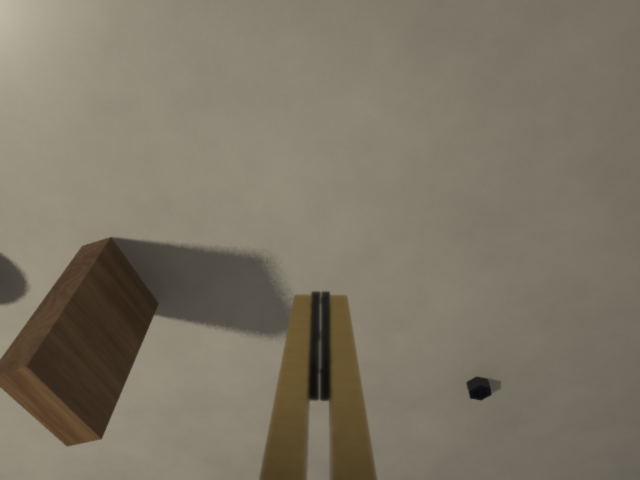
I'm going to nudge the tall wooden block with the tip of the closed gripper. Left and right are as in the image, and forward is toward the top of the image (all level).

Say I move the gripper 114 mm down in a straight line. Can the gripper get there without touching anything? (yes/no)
yes
